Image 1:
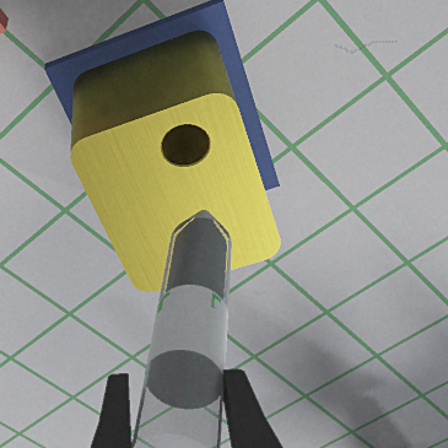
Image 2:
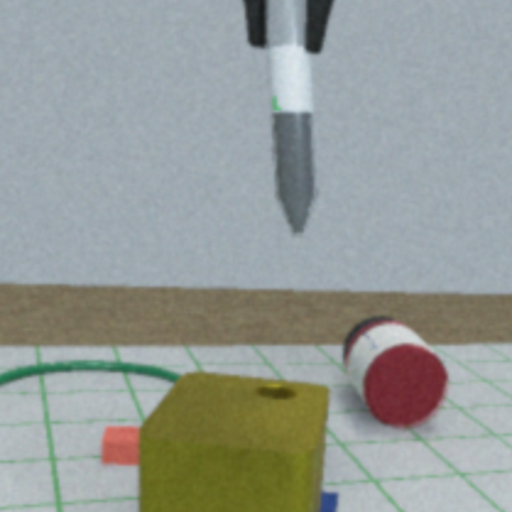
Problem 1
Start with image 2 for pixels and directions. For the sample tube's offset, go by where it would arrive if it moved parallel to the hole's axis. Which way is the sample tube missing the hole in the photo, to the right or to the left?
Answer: It's missing it to the right.

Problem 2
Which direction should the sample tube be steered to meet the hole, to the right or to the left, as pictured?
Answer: It should be steered to the left.

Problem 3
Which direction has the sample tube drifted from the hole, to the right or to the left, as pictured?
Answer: It has drifted to the right.

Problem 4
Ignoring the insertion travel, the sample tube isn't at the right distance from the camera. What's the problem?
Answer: It's too far from the camera.

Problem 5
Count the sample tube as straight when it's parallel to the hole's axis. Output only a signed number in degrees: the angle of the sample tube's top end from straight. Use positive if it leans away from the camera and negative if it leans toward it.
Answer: 10

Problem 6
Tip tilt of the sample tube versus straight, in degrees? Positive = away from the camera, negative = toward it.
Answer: -10°

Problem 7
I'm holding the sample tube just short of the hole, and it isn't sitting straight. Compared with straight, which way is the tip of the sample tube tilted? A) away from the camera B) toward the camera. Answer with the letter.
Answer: B

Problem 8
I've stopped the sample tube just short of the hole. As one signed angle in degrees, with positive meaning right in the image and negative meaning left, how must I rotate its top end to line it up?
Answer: 7°

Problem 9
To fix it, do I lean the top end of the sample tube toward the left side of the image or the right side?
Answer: Right side

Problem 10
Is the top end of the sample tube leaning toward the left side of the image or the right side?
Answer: Left side
